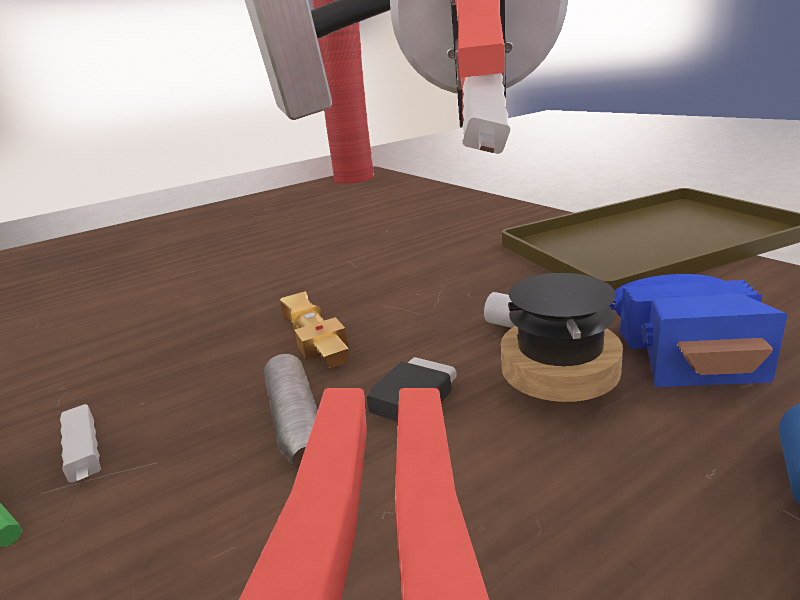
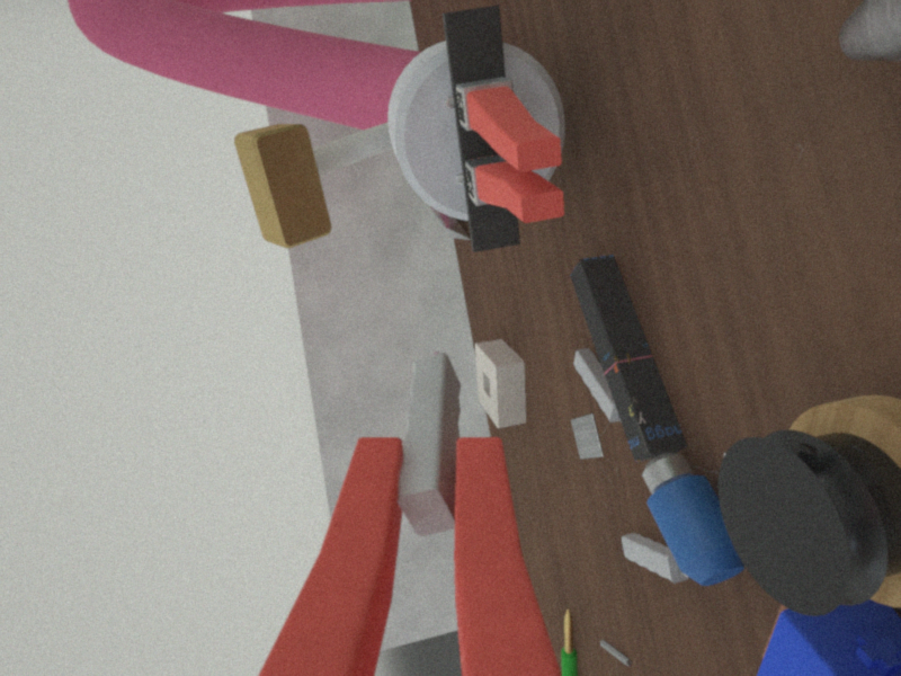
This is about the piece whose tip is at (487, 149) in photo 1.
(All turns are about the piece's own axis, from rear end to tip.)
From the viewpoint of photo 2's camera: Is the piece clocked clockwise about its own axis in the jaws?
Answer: No
